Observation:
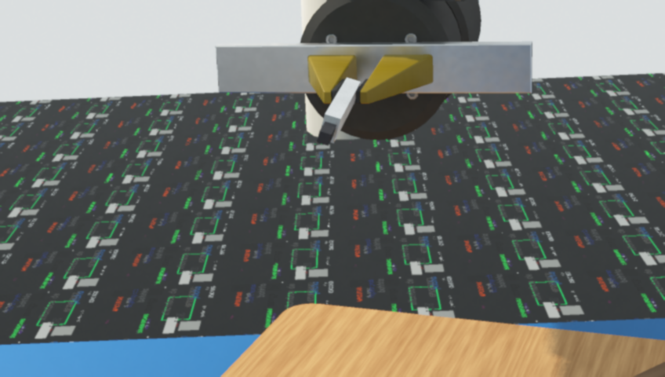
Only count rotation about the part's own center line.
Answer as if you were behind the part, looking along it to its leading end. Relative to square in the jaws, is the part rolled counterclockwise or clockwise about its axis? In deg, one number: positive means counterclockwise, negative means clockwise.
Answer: 18
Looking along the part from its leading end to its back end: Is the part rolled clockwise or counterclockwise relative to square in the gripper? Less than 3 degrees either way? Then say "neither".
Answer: Clockwise
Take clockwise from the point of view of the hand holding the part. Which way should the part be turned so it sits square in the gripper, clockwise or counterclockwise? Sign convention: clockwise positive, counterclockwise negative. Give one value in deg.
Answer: 18
